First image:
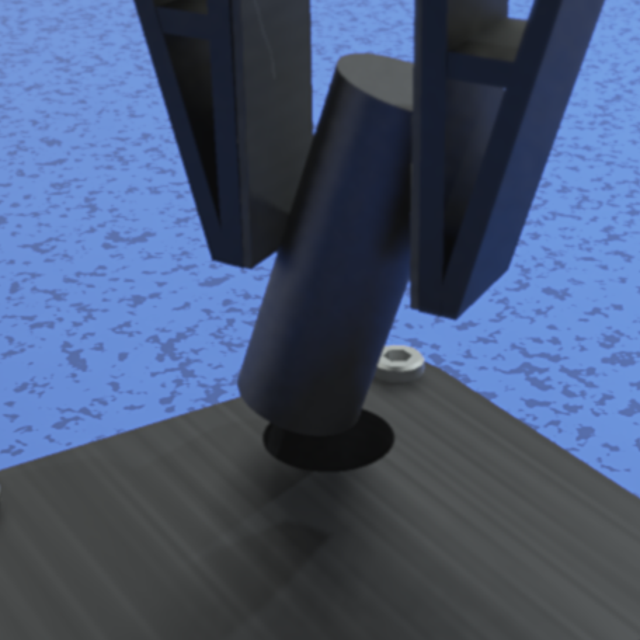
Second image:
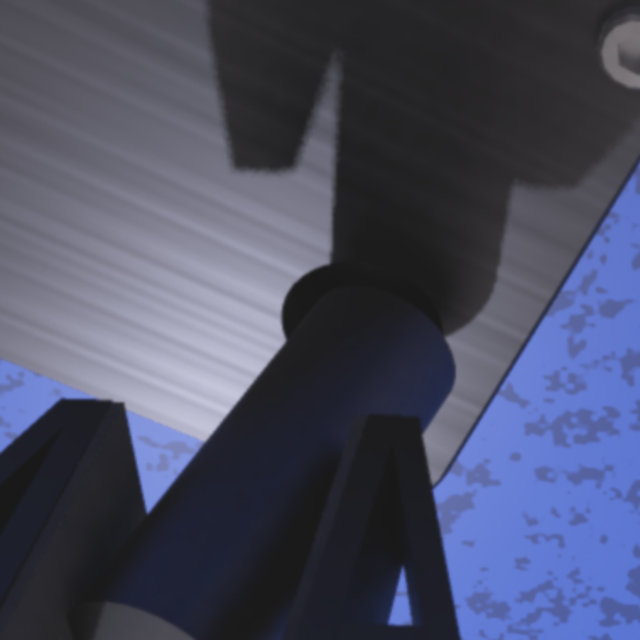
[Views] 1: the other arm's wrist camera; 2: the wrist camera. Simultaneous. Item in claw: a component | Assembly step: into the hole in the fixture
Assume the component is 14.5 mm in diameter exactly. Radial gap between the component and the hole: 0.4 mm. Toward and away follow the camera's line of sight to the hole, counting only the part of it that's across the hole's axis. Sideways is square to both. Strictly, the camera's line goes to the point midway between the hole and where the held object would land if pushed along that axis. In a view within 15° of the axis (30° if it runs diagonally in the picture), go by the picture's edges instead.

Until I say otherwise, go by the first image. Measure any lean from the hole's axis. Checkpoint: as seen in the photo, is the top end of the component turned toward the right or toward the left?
right
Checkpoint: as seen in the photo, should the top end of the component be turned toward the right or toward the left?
left
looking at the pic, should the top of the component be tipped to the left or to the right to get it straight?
left
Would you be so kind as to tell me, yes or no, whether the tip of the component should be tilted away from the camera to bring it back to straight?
No
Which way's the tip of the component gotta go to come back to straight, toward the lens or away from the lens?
Toward
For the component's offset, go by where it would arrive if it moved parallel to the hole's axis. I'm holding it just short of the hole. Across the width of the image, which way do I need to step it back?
To the right.
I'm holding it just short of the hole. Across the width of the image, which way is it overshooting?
To the left.
